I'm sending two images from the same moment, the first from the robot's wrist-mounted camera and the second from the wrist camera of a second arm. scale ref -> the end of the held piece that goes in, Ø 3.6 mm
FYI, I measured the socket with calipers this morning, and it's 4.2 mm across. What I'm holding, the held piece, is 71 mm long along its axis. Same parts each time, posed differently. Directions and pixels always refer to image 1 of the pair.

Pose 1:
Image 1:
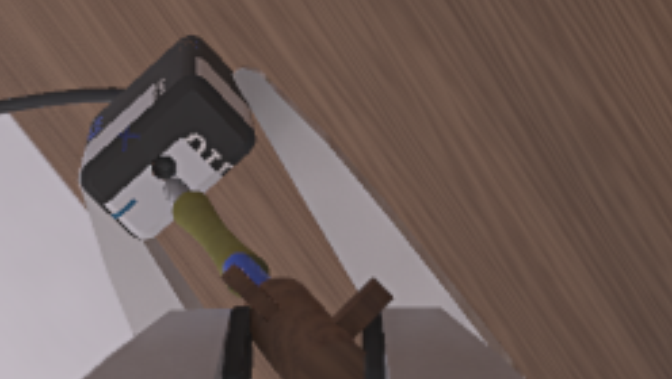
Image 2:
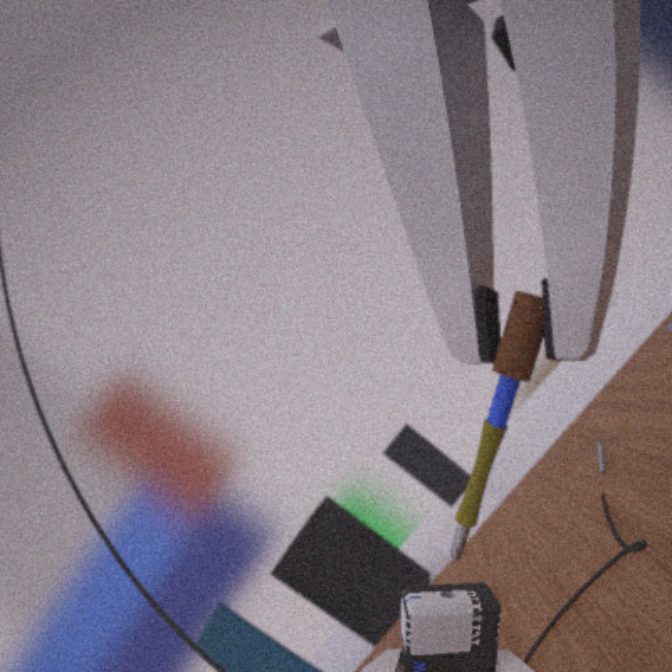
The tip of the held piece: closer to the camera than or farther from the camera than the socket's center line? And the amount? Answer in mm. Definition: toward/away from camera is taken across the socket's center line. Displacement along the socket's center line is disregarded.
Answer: closer, 0.7 mm
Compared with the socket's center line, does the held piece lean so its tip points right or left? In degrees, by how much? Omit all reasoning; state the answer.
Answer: left, 15 deg
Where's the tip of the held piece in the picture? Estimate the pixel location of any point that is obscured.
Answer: [173, 187]
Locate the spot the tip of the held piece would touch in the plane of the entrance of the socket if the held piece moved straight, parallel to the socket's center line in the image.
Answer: [173, 164]

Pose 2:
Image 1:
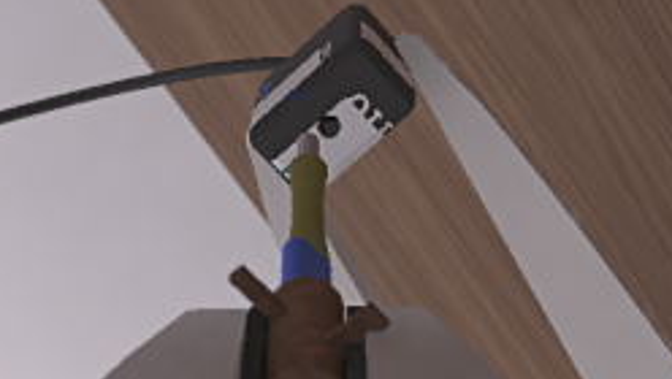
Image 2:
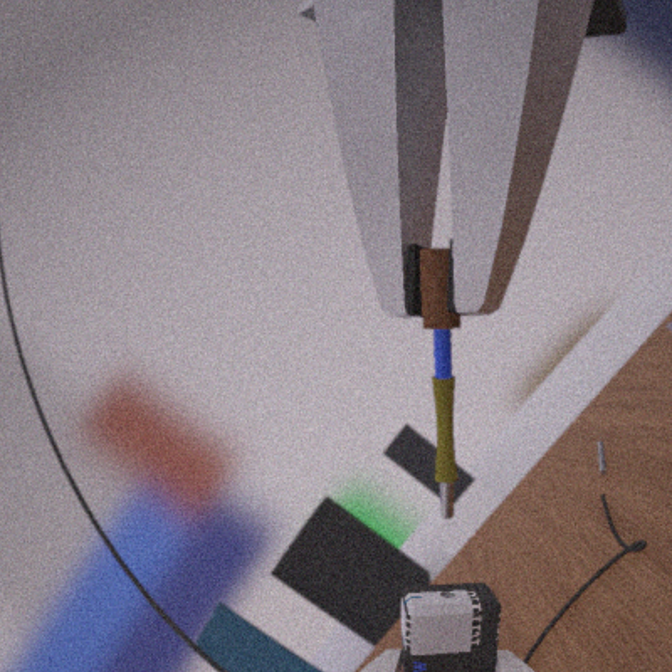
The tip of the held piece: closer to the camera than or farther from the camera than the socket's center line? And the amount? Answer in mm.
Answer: closer, 3.7 mm
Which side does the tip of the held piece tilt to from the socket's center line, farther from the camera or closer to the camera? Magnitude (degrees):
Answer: closer, 7 deg
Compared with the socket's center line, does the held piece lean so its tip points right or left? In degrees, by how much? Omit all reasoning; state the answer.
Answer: left, 1 deg
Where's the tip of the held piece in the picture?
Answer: [308, 141]
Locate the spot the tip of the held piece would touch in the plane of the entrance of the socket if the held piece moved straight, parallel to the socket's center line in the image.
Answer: [310, 105]

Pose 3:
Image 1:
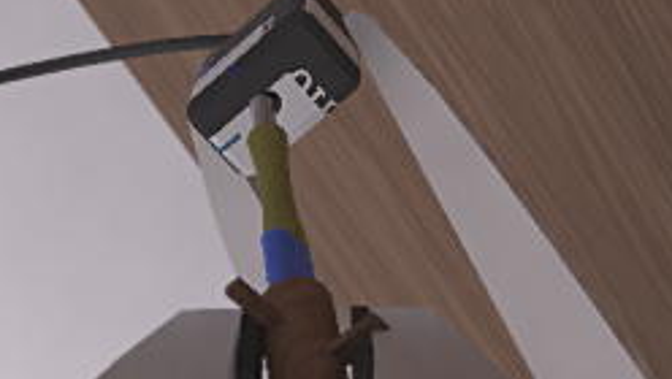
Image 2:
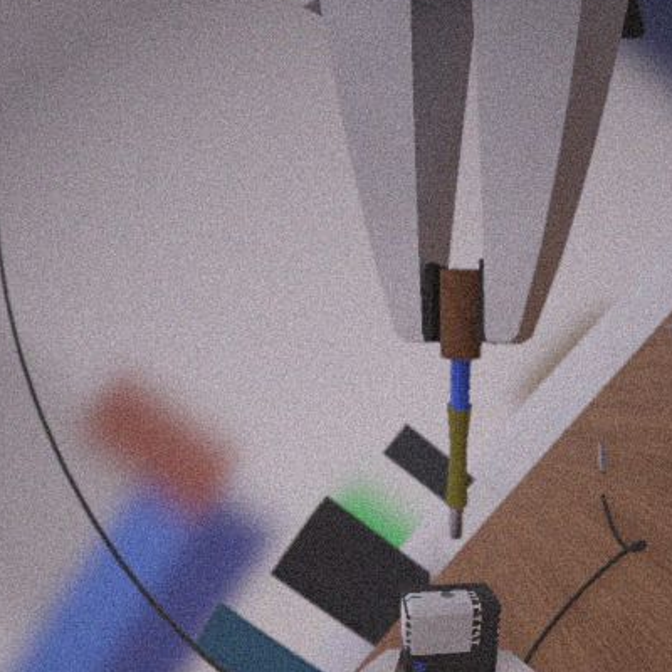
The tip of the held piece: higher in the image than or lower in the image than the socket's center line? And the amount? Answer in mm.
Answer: higher, 4.3 mm
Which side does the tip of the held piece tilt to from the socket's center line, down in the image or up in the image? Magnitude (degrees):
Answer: up, 14 deg
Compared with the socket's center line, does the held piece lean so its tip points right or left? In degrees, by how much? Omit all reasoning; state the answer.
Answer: left, 7 deg
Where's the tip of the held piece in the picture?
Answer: [261, 103]
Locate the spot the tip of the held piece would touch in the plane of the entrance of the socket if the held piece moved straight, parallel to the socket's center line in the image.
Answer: [265, 77]

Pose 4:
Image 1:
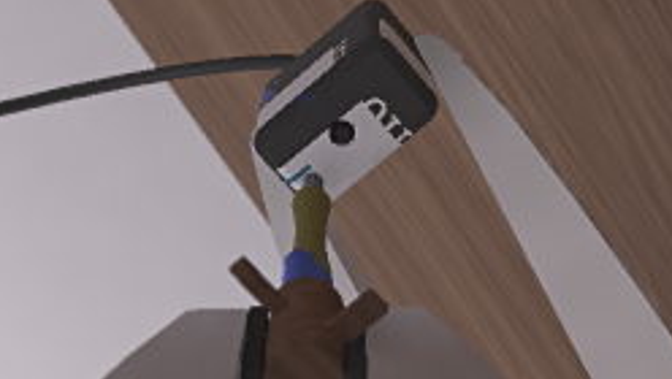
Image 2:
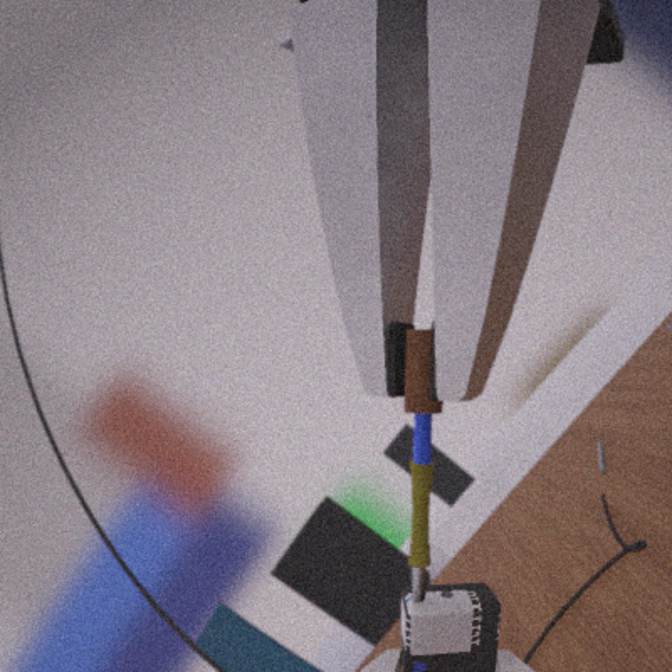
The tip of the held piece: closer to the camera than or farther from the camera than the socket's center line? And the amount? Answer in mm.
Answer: farther, 8.2 mm
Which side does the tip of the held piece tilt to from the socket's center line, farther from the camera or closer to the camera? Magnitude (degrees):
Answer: 0 deg
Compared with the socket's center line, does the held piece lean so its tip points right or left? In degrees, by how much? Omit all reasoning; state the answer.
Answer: left, 1 deg
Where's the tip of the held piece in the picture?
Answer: [312, 181]
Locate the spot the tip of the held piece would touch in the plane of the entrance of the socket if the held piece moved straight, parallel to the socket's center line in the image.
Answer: [312, 181]

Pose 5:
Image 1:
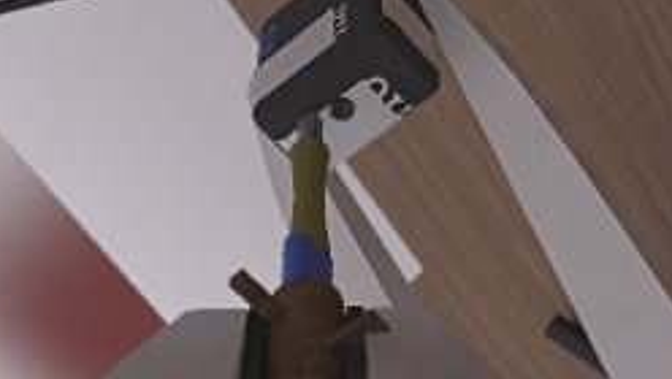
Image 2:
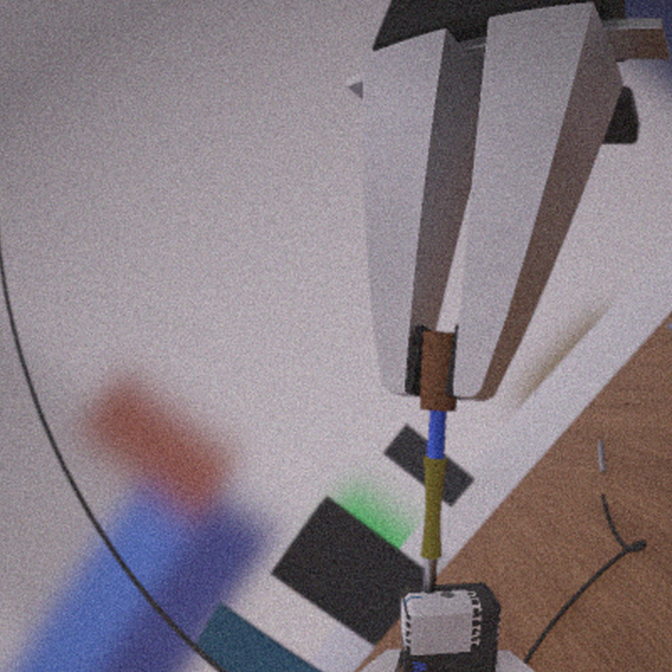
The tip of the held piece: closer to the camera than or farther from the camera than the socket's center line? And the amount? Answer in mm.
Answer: farther, 2.0 mm
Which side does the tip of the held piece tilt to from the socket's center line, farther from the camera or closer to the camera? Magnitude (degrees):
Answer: farther, 2 deg
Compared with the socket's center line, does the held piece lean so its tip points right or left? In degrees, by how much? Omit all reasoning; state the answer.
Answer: 0 deg
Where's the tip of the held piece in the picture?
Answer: [310, 121]
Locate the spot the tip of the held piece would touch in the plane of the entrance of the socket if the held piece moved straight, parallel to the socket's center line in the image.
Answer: [310, 120]

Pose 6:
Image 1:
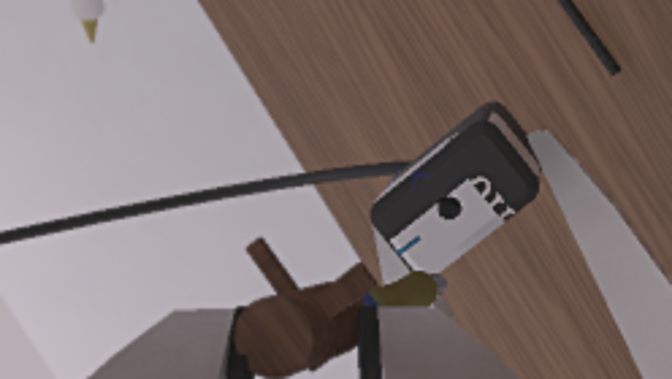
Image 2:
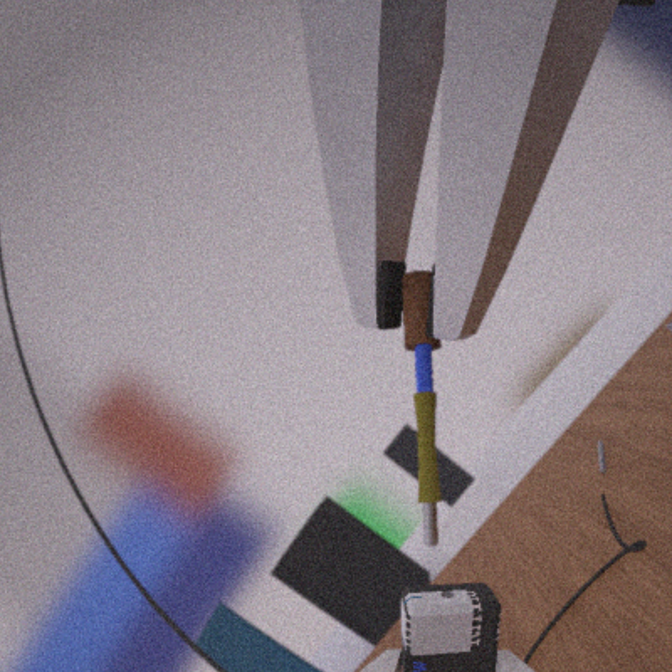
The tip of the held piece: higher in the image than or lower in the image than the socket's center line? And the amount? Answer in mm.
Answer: lower, 9.0 mm
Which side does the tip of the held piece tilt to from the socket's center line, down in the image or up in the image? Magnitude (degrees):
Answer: down, 9 deg
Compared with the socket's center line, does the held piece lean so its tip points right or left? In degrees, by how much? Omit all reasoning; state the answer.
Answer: right, 10 deg
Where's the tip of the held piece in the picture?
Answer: [437, 284]
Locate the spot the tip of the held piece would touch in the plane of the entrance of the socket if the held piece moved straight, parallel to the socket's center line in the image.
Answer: [446, 259]
